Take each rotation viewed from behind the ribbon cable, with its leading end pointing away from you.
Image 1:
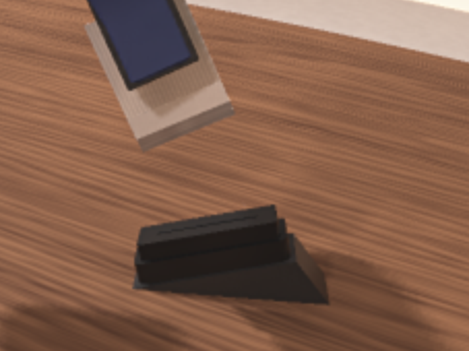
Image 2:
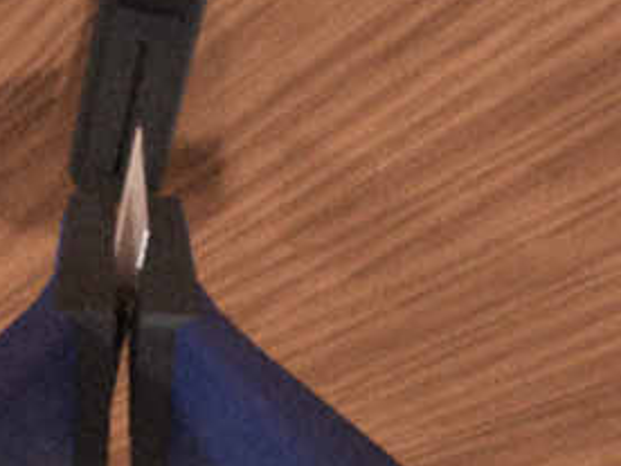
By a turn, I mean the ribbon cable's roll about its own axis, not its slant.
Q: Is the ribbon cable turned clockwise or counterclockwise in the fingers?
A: clockwise
